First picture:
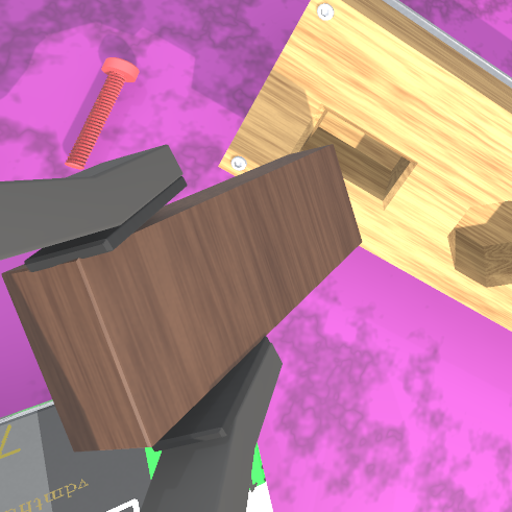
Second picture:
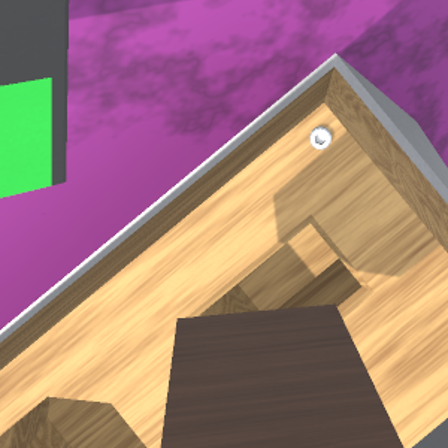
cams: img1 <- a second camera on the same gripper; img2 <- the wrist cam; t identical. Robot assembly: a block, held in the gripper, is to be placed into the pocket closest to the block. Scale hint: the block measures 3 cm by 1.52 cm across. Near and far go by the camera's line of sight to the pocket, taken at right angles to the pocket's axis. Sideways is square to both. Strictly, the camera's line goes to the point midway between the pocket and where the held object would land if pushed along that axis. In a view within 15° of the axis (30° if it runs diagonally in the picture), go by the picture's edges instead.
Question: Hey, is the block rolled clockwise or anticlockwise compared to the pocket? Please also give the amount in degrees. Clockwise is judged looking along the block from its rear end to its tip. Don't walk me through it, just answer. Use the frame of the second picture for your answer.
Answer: clockwise, 40°

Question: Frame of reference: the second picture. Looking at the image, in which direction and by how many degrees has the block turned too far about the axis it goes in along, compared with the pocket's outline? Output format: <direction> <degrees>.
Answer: clockwise 40

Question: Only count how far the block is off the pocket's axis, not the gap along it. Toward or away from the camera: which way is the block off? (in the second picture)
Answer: Toward the camera

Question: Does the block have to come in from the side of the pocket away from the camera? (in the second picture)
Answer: No

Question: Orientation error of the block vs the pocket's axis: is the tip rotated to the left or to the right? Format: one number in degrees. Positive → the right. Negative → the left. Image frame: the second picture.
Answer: -10

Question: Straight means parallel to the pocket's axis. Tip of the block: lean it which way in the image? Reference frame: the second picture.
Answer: Right

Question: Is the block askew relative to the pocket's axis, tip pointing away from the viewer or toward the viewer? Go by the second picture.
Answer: away

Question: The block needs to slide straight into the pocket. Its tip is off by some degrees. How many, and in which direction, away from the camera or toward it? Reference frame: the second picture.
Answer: 12 degrees, away from the camera.

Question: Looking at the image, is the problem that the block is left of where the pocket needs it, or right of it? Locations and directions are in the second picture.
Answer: It's left of it.

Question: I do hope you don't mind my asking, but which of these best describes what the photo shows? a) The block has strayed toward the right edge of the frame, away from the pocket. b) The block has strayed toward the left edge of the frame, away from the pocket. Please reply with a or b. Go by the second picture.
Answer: b
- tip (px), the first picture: [325, 198]
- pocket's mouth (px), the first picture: [353, 159]
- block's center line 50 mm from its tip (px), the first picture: [208, 274]
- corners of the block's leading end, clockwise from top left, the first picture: [288, 154], [333, 143], [362, 241], [318, 249]
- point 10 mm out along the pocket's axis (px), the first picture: [347, 171]
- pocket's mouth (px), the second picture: [278, 306]
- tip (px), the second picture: [257, 353]
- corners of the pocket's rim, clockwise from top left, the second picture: [195, 321], [309, 226], [362, 290], [247, 385]
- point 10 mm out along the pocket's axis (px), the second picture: [272, 331]
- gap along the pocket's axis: 24.6 mm
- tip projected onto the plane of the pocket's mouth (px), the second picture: [275, 288]
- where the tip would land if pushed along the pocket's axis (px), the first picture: [343, 164]
